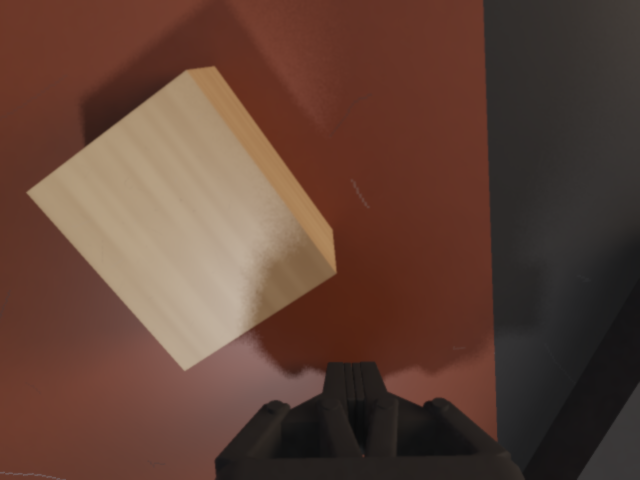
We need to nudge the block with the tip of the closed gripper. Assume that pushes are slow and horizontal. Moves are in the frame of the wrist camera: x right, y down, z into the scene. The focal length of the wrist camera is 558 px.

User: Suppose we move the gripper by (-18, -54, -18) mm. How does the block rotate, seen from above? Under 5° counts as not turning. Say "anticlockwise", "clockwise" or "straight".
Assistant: anticlockwise
